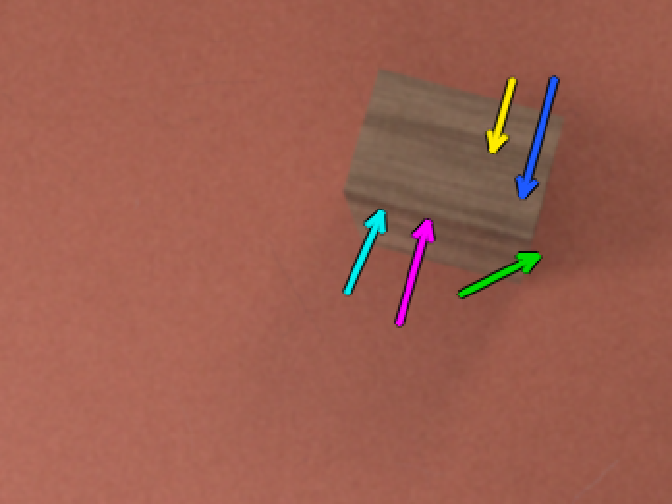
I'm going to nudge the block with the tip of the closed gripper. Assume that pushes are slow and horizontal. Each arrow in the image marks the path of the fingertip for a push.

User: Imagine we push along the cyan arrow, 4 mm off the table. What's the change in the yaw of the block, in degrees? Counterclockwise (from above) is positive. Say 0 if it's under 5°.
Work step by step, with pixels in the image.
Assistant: The push goes from (347, 291) to (381, 213).
In the image, it goes mostly up.
The center of mass is at (455, 185). Projected to the push's height, it's at (456, 207).
The push's line passes left of the center of mass.
Pushing up, left of the center of mass, turns it clockwise.
Answer: -21
